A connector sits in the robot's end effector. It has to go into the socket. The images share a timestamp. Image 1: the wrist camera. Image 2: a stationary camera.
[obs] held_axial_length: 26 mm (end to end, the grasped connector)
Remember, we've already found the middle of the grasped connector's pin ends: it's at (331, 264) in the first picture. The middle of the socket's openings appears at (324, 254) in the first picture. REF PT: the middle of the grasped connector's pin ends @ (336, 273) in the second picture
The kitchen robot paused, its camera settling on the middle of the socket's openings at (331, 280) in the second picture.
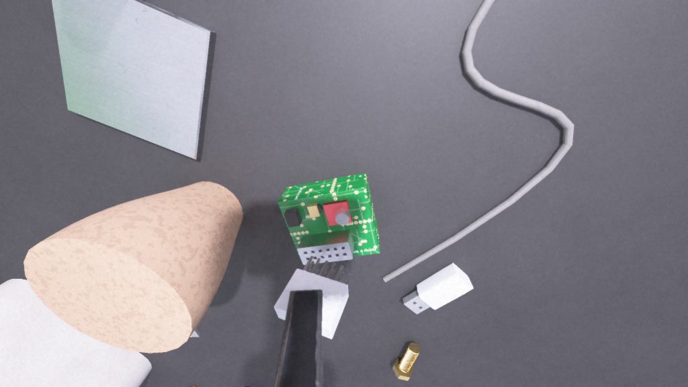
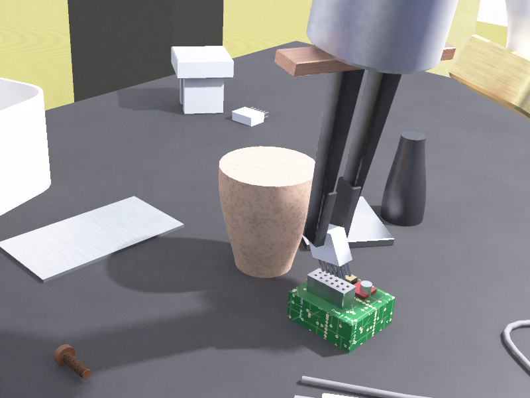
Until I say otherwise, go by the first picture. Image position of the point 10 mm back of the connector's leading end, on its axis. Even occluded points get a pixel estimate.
(321, 285)
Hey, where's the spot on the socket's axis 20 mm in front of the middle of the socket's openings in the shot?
(316, 289)
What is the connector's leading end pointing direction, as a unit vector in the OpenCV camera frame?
[0.36, -0.60, 0.72]
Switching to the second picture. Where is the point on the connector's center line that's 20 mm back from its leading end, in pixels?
(326, 237)
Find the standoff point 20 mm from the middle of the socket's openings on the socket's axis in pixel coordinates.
(335, 245)
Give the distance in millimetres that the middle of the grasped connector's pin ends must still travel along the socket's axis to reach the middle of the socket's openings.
6 mm
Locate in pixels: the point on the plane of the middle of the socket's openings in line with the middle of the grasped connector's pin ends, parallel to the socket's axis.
(335, 284)
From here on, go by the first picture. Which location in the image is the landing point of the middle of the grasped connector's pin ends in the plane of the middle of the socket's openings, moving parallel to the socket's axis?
(333, 255)
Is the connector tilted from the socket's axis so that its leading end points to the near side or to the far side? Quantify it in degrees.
near side, 15°
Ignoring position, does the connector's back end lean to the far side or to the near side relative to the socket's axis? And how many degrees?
far side, 15°
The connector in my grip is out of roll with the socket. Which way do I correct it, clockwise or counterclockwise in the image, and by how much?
Counterclockwise, by 13°.
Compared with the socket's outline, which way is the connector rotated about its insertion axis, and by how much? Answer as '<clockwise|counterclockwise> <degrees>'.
clockwise 13
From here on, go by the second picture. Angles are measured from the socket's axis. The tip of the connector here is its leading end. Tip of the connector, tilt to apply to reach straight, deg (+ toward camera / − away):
-4°
